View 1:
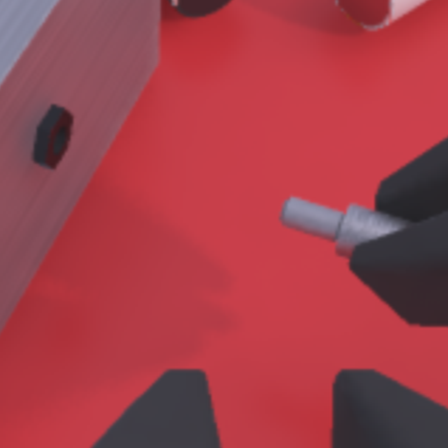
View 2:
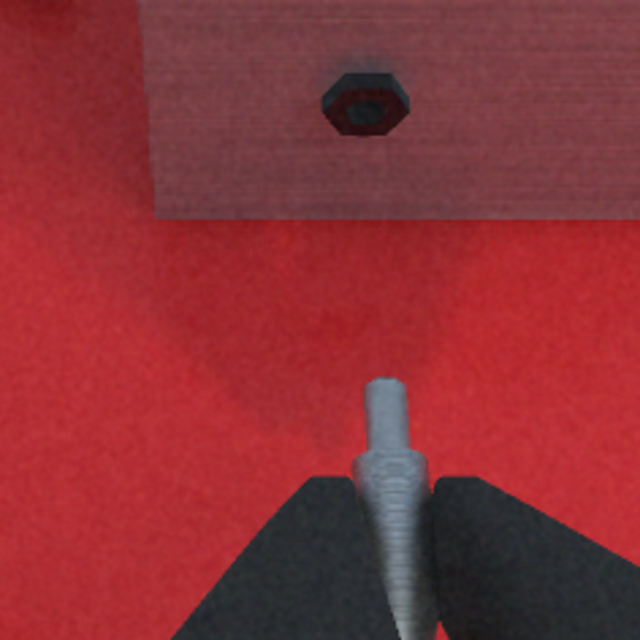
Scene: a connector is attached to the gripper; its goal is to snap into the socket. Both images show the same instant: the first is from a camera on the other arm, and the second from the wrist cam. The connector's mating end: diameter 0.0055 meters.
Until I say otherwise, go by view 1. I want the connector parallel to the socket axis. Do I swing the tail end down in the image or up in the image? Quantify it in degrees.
0 degrees
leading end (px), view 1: (283, 209)
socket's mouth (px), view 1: (59, 139)
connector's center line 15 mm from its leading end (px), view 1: (365, 236)
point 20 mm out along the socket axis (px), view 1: (159, 171)
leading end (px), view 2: (384, 383)
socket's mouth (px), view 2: (366, 112)
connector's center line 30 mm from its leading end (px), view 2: (399, 615)
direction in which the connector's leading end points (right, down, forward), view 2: [0.00, -0.85, 0.52]
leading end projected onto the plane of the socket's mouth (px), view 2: (366, 112)
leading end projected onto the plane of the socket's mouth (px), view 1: (59, 139)
